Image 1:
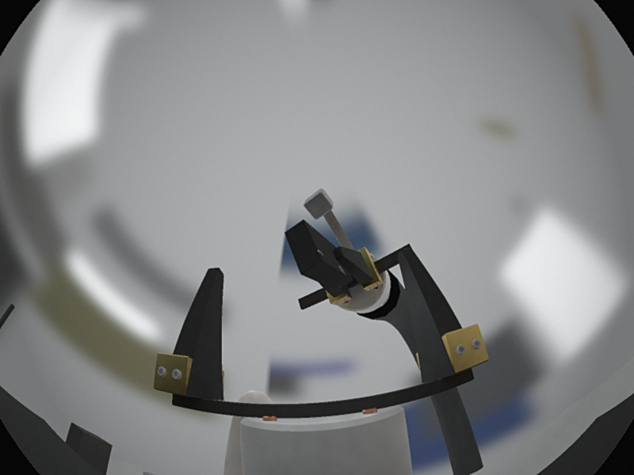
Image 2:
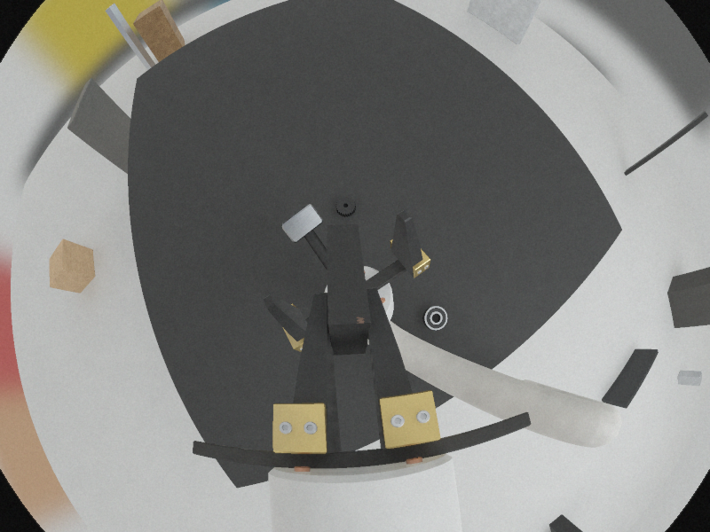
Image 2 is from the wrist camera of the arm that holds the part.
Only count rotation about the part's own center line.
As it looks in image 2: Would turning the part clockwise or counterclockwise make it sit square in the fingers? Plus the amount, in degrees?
Counterclockwise, 5°
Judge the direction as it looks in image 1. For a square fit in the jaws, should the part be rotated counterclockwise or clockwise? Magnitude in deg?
Clockwise, 5°
